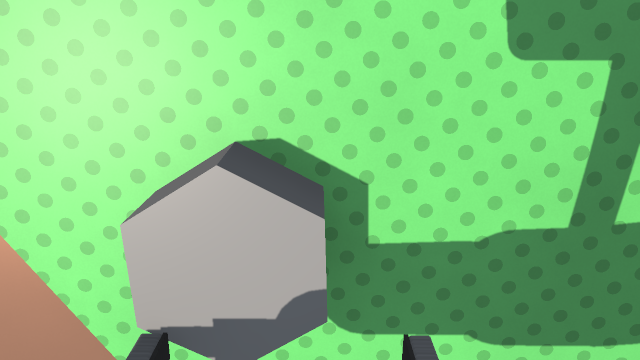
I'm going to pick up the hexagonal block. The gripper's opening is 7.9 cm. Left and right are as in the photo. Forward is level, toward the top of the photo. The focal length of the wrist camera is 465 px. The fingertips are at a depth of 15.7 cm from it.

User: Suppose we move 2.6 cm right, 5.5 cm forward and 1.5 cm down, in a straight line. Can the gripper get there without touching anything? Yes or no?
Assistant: No
